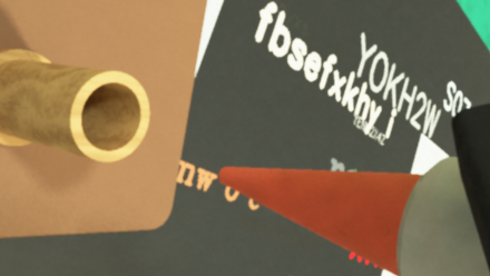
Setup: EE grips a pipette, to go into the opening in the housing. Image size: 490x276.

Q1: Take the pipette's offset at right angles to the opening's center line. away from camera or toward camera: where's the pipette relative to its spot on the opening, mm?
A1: toward camera, 4 mm
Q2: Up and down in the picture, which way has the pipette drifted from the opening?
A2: Down
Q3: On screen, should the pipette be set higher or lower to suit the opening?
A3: higher
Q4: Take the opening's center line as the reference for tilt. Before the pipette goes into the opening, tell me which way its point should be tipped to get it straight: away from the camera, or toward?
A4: Toward
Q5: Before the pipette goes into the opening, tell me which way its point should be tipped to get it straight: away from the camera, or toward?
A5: Toward
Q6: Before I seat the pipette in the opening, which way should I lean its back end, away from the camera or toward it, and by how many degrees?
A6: Away from the camera, by 3 degrees.
